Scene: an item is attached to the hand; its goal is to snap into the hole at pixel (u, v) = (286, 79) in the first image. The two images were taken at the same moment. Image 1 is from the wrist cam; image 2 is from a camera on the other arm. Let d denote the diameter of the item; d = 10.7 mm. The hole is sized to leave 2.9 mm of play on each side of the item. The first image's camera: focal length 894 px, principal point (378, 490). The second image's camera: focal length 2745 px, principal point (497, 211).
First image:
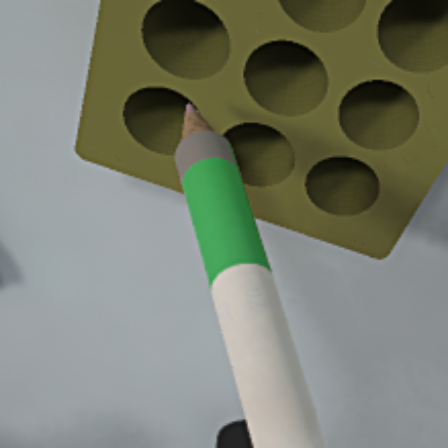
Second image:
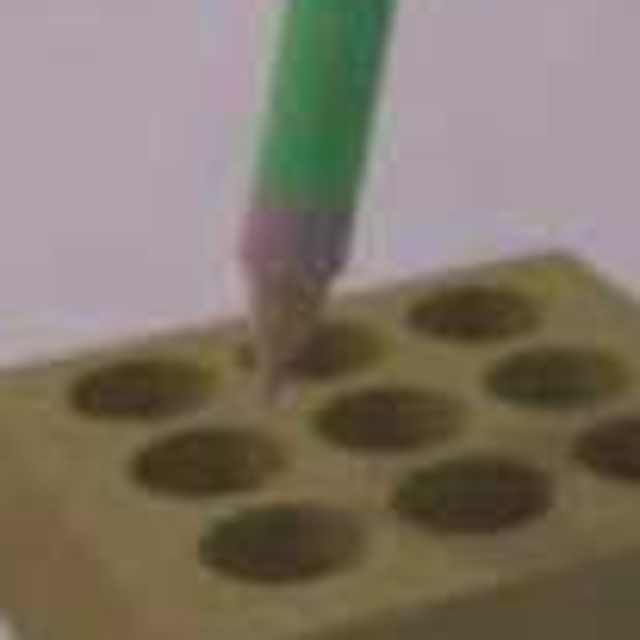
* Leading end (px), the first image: (189, 106)
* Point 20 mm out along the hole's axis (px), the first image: (277, 147)
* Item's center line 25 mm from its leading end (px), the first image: (215, 195)
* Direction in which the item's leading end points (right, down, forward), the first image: [-0.29, -0.84, 0.46]
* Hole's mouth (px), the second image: (390, 418)
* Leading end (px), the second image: (264, 406)
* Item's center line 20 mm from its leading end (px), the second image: (302, 206)
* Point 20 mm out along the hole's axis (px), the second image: (381, 237)
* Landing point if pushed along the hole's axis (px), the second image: (269, 482)
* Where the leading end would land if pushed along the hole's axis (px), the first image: (194, 78)
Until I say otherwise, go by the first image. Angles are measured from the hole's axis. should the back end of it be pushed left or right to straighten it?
left
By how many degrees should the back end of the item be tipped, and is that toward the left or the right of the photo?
18°, toward the left.
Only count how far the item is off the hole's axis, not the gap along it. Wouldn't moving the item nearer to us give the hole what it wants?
Yes
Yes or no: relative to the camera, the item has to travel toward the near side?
Yes
